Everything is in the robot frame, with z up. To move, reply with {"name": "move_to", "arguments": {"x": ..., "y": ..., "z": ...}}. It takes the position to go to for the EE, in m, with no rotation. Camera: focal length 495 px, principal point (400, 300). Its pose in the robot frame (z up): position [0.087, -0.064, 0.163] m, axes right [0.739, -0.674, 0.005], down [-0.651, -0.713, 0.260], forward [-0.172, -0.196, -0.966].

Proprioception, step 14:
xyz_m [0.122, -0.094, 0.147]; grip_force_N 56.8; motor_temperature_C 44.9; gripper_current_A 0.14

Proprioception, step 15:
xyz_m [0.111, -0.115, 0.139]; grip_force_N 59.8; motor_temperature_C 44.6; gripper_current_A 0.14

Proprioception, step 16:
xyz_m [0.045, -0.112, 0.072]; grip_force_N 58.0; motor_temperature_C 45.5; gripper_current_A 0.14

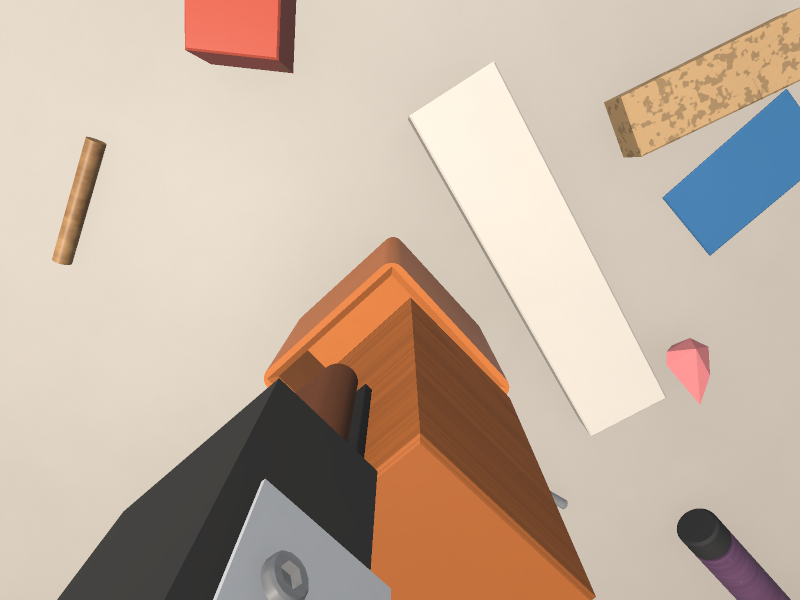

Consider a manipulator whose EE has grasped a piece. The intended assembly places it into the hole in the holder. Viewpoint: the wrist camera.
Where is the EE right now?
[0.045, -0.112, 0.072]
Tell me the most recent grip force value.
58.0 N
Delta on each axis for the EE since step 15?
[-0.066, 0.003, -0.067]
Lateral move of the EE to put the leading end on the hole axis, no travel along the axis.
{"name": "move_to", "arguments": {"x": 0.041, "y": -0.107, "z": 0.072}}
